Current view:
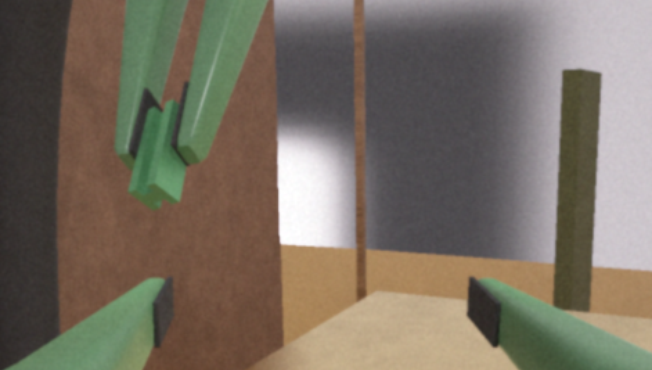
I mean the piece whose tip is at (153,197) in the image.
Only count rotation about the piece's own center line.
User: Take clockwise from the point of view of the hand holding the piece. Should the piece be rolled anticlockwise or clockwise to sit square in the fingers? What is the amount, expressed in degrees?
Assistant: anticlockwise, 15°
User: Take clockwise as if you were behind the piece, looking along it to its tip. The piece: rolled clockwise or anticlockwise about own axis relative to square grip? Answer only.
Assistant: clockwise
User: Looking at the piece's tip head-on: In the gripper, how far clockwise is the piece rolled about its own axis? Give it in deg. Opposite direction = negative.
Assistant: -15
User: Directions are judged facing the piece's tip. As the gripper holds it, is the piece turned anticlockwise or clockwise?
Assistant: anticlockwise
